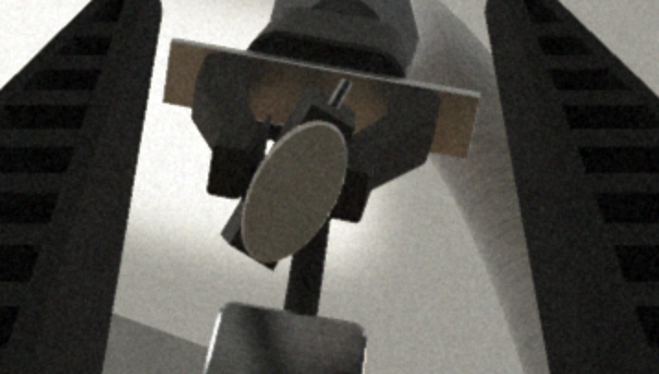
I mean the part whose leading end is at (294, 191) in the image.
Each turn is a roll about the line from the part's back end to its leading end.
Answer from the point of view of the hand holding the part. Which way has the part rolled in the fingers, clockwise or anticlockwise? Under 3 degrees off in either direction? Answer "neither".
Anticlockwise

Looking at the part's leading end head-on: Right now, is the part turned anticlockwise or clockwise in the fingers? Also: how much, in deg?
Clockwise, 20 degrees

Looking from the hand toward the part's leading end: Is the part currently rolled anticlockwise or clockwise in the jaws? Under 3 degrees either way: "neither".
Anticlockwise

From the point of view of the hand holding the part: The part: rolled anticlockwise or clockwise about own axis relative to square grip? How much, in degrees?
Anticlockwise, 20 degrees
